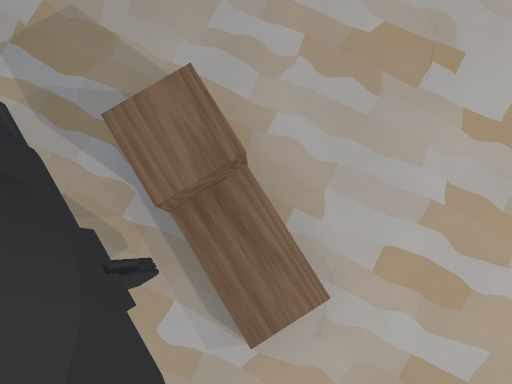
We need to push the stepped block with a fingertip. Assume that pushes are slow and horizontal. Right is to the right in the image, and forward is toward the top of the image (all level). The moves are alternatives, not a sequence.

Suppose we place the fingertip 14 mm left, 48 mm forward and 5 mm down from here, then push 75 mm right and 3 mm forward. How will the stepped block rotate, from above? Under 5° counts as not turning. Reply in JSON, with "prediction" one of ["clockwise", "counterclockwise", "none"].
{"prediction": "clockwise"}

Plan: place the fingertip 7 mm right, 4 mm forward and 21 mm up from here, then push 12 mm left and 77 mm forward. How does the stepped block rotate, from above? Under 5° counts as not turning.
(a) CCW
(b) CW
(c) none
b

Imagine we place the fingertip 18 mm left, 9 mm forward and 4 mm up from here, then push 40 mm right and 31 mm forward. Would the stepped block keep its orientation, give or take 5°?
Yes
